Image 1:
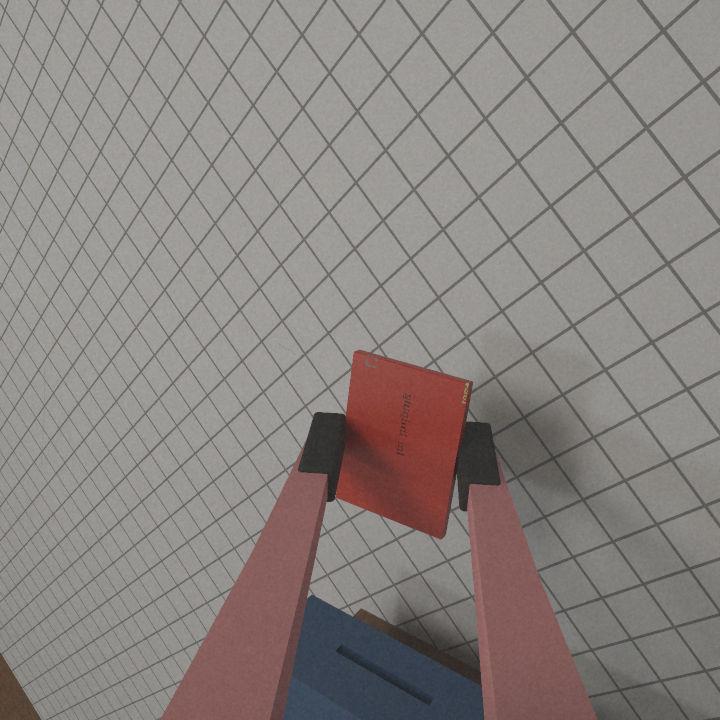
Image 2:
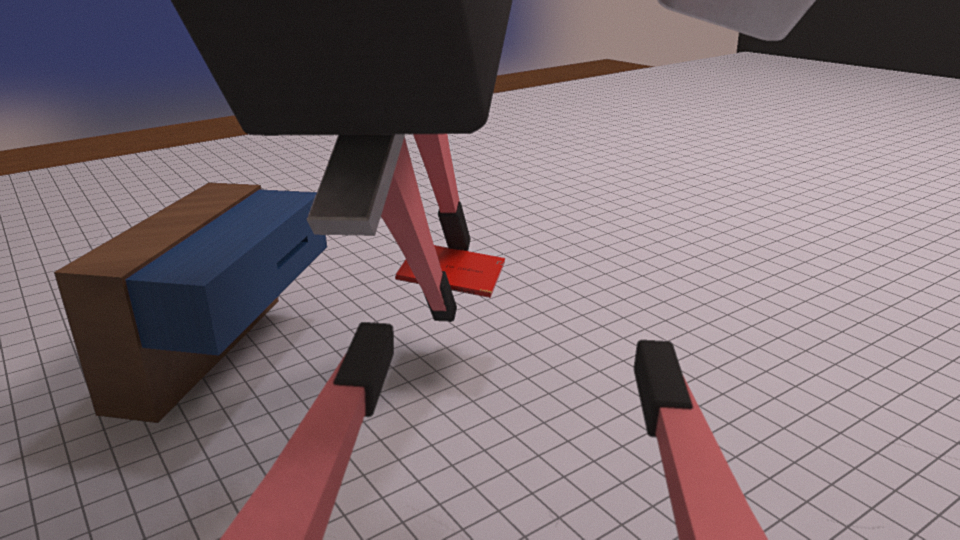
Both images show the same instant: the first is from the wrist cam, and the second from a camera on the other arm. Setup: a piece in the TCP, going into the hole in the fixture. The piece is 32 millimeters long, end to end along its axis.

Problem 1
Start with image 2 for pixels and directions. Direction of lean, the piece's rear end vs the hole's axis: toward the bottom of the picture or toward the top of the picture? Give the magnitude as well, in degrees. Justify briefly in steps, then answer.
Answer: Leading end at (406, 259)
30 mm back along its center line: (492, 276)
If it were straight, that would be at (493, 265)
The difference has a component of 10.5 px toward the bottom of the picture
At about 3.02 px/mm, that's 10.5 / 3.02 = 3.5 mm
Its rear end leans asin(3.5 / 30) = 7° that way, so its leading end points toward the top of the picture
Answer: down, 7 degrees
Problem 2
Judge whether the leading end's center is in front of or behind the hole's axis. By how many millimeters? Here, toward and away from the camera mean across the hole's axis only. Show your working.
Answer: Image 2: leading end at (406, 259), hole at (293, 252)
Image 1: leading end at (388, 516), hole at (383, 673)
Let g be the gap along the axis, d the offset away from image 2's camera, and s the offset downward in image 2
s ≈ 0.1 mm
In image 2 it looks 37.3 mm out along the axis: 0.9 g + 0.43 d = 37.3
In image 1 it looks -1.5 mm across the axis (right is positive): -0.59 d + 0.81 s = -1.5
Solving: g = 40.2 mm, d = 2.7 mm
Answer: behind, 2.7 mm
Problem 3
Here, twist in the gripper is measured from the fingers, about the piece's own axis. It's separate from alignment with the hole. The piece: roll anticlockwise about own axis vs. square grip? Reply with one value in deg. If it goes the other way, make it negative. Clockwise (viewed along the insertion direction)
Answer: -25
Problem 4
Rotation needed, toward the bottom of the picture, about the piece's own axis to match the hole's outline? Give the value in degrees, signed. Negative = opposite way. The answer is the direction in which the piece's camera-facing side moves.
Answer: -4
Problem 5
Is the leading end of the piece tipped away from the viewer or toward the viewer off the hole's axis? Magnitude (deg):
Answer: toward, 3 degrees
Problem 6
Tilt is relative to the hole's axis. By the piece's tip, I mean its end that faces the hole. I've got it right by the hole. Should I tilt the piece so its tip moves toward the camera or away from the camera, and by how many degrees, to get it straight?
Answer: Tip away from the camera, 3°
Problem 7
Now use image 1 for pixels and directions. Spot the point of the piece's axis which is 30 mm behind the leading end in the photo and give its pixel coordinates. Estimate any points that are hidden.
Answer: (410, 375)
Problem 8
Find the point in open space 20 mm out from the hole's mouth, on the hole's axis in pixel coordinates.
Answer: (389, 602)
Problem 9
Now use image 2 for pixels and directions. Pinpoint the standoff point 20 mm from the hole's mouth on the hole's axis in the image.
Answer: (347, 255)
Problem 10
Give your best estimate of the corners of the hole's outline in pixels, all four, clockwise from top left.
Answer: (276, 263), (307, 235), (308, 242), (277, 270)
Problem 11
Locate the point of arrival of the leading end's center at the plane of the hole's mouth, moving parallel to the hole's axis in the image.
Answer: (296, 252)
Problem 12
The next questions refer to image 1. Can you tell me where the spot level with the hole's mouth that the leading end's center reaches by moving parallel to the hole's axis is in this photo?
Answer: (377, 664)
